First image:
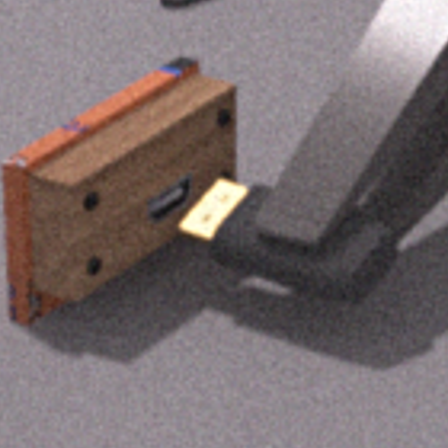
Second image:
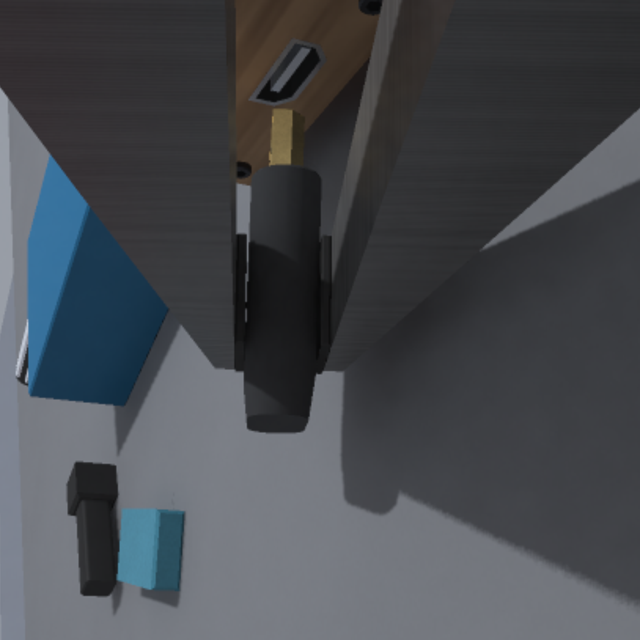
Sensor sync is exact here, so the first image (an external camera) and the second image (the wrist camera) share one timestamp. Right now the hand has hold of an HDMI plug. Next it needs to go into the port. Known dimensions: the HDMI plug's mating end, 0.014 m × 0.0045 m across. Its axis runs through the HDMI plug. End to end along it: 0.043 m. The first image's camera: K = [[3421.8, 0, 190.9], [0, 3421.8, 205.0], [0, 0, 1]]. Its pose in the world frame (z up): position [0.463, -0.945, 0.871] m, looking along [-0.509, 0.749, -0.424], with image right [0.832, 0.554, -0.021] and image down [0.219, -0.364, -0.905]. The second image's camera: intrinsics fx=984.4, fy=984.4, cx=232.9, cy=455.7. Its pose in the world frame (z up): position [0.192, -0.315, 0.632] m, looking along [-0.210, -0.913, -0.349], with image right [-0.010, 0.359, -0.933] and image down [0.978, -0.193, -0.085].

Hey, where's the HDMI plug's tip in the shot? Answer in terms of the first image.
(201, 211)

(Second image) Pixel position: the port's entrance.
(290, 75)

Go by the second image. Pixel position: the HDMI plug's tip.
(287, 131)

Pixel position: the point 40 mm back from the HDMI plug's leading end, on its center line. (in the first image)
(363, 264)

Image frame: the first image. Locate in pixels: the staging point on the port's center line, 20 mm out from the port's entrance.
(253, 222)

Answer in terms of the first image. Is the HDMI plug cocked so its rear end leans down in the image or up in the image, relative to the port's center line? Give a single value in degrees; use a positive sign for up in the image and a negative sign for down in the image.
-3

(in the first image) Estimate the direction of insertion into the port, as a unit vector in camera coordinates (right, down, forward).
[-0.83, -0.22, 0.51]

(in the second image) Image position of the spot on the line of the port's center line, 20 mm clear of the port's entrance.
(290, 203)

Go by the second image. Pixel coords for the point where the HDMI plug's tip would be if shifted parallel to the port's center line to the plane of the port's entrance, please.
(287, 79)

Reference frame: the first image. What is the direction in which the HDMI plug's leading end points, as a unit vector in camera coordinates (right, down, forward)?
[-0.78, -0.25, 0.57]

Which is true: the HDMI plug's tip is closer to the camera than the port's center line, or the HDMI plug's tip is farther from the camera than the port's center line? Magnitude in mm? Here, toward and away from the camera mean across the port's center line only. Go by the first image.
Closer, 0.9 mm

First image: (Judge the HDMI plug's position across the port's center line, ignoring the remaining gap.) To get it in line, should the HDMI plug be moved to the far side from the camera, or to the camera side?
To the far side from the camera, 0.9 mm.

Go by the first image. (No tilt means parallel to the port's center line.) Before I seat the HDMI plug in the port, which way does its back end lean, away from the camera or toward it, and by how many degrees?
Toward the camera, by 5 degrees.

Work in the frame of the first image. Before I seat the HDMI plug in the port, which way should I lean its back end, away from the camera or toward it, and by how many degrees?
Away from the camera, by 5 degrees.

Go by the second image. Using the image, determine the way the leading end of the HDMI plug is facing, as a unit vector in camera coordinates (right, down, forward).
[0.04, -0.99, 0.12]

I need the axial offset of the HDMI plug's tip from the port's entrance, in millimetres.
8.3 mm

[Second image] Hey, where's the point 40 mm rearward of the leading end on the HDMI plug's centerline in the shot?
(277, 405)

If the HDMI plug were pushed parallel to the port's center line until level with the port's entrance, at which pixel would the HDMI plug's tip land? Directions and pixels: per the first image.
(167, 202)

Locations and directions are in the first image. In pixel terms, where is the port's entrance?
(170, 200)

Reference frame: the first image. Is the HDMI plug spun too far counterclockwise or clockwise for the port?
Counterclockwise

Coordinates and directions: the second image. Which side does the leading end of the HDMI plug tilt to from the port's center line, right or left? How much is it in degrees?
Right, 2 deg

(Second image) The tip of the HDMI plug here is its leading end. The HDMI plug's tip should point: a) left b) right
a
